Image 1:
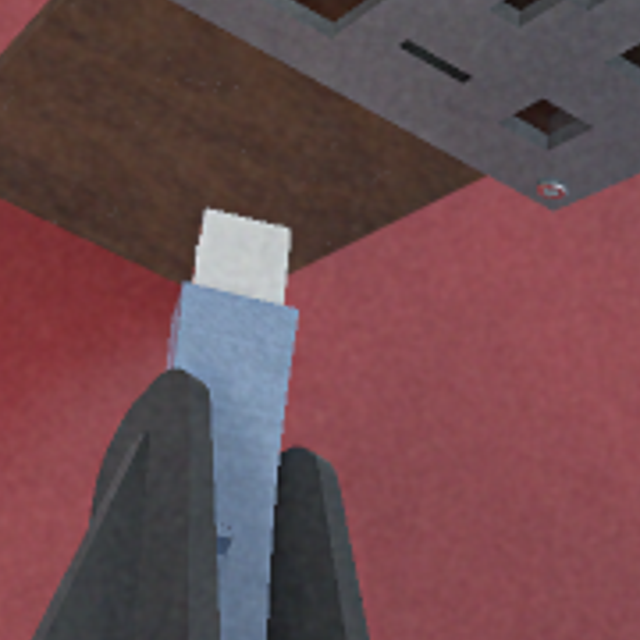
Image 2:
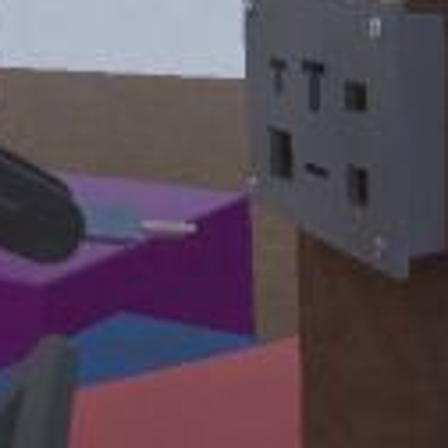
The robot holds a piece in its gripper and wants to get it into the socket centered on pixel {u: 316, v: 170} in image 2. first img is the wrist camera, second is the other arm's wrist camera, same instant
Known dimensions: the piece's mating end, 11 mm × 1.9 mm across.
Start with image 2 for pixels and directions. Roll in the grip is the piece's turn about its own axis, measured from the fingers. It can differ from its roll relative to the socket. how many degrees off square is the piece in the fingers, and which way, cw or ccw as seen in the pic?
23.0° ccw
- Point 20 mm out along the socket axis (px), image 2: (236, 181)
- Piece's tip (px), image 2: (187, 230)
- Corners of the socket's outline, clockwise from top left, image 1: (397, 46), (407, 39), (473, 77), (463, 83)

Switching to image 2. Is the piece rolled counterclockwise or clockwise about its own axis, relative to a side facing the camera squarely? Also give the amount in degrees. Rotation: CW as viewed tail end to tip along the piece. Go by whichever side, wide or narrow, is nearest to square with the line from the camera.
Can't tell exactly from this view: probably between 14.0 deg clockwise and 23.0 deg counterclockwise. A closer look or another angle would help.

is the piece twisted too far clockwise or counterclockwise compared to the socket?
counterclockwise
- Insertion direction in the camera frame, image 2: [0.93, -0.08, 0.36]
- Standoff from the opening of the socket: 2.7 cm
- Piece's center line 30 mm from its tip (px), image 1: (216, 446)
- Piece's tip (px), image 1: (247, 222)
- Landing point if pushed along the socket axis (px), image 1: (286, 53)

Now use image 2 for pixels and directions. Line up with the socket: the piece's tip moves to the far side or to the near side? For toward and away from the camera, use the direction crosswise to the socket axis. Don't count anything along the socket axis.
Near side

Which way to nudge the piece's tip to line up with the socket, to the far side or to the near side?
Near side
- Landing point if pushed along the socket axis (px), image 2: (290, 214)
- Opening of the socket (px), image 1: (435, 61)

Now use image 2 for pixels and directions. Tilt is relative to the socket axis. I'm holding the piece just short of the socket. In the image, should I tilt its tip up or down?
Up

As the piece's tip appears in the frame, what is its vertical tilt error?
Tip tilted down
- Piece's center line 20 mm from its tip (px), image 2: (106, 224)
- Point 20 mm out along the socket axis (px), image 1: (418, 189)
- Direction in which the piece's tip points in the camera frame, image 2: [0.93, 0.12, 0.36]

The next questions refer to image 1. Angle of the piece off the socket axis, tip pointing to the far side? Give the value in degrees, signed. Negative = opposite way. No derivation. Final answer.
+10.3

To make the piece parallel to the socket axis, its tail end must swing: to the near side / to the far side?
Far side

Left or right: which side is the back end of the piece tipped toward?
Right

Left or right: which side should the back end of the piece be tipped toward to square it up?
Left
